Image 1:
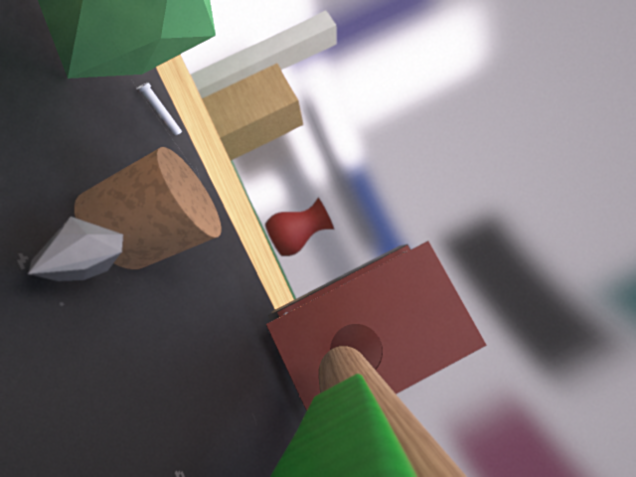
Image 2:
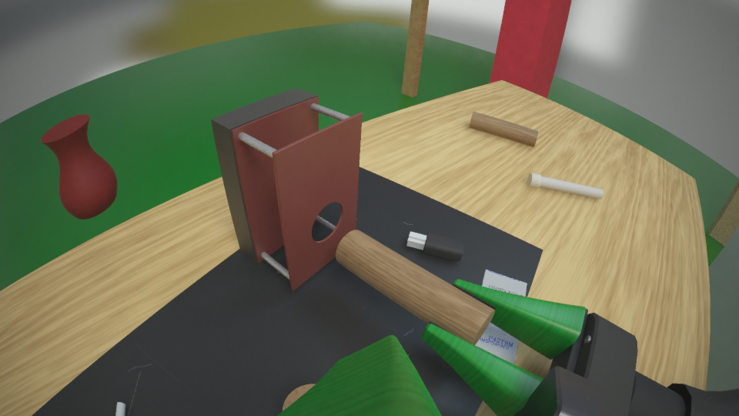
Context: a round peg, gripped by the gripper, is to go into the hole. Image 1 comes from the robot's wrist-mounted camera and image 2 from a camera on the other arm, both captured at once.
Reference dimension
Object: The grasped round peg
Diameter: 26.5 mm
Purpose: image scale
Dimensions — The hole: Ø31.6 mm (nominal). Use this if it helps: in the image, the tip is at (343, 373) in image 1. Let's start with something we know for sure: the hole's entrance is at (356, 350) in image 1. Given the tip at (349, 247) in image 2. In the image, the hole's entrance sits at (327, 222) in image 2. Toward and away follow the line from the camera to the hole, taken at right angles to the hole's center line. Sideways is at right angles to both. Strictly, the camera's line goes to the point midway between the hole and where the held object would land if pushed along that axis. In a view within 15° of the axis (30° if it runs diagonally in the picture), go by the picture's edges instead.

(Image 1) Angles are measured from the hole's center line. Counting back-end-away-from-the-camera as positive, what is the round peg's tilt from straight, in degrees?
-5.9 degrees

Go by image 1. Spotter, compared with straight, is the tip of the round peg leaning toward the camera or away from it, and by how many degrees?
Away from the camera, 5.9°

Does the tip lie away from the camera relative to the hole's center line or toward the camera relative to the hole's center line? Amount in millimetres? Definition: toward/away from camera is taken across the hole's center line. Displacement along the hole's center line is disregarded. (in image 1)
away, 2.1 mm

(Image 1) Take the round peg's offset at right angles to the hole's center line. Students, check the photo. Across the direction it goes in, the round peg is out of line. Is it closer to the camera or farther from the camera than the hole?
Farther

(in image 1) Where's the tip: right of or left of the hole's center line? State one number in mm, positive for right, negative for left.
-10.1

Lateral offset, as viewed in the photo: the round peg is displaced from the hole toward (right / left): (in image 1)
Left
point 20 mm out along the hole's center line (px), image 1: (361, 363)
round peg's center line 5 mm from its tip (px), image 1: (345, 376)
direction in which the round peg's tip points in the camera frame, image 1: [-0.03, 0.23, 0.97]
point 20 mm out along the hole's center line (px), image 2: (349, 236)
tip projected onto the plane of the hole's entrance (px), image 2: (328, 233)
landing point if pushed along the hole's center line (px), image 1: (341, 359)
